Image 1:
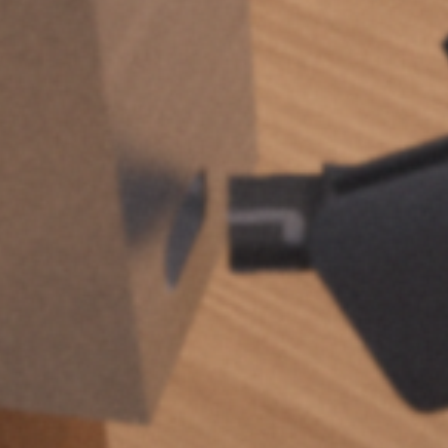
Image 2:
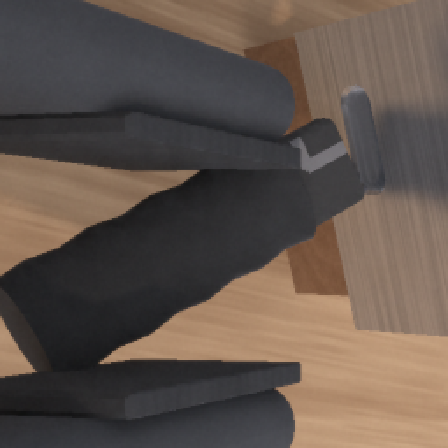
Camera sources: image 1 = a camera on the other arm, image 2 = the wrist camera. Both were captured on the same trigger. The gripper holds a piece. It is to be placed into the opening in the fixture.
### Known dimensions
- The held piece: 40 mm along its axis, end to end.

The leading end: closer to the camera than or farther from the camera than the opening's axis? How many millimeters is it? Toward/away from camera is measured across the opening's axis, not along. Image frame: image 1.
1.3 mm farther
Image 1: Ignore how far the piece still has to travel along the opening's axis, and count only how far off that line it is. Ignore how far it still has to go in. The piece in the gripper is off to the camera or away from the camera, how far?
Away from the camera, 1.3 mm.
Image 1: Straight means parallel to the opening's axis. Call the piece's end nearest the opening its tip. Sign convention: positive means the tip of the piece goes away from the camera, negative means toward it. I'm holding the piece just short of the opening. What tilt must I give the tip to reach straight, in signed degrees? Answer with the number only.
12
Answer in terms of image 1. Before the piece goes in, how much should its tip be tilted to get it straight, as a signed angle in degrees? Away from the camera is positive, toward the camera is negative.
+12°
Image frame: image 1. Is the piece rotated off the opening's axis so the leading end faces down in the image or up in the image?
down
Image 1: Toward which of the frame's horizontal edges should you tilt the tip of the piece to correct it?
Toward the top edge
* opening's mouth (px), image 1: [187, 227]
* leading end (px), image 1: [227, 224]
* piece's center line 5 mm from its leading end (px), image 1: [287, 222]
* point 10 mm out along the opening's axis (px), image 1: [304, 240]
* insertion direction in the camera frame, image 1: [-0.99, -0.12, 0.11]
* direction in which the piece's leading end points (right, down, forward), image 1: [-0.99, 0.03, -0.10]
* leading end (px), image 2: [341, 158]
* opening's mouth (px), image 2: [362, 141]
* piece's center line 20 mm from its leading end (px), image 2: [196, 238]
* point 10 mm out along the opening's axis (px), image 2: [288, 156]
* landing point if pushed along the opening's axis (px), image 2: [363, 153]
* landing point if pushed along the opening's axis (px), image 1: [192, 219]
